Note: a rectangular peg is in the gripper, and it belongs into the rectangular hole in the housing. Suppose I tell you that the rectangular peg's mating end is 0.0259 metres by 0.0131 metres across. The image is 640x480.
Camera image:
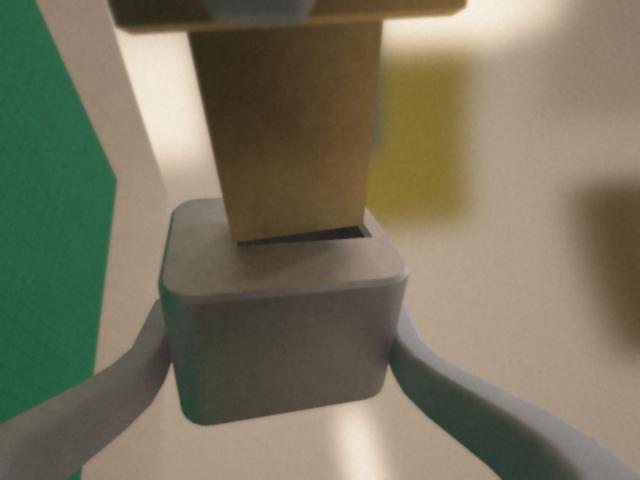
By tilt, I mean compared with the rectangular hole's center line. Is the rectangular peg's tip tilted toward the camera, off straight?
No.
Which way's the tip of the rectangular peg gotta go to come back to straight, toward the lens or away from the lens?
Toward
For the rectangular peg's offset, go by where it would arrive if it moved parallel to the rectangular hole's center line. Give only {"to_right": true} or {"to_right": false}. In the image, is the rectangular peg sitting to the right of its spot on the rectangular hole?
{"to_right": false}
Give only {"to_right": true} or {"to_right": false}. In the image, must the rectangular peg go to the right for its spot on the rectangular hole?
{"to_right": true}
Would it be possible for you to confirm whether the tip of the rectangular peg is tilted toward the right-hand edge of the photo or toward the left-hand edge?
It is tilted toward the right-hand edge.
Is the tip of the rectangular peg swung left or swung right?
It's swung right.
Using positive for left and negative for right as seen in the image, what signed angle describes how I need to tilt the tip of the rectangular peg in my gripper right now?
4°
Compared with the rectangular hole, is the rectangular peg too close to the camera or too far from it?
Too close
